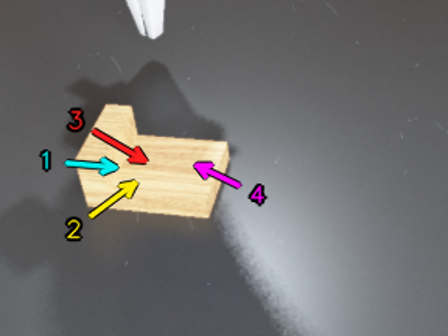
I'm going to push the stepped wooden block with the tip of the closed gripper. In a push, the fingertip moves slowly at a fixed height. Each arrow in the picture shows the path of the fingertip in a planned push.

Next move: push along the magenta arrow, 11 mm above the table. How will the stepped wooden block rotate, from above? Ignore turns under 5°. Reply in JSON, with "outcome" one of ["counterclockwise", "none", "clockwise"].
{"outcome": "counterclockwise"}

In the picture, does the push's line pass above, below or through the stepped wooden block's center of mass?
Above it

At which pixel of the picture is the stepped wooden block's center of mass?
(145, 166)

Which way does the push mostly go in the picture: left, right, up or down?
left

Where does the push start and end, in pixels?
From (238, 185) to (197, 165)
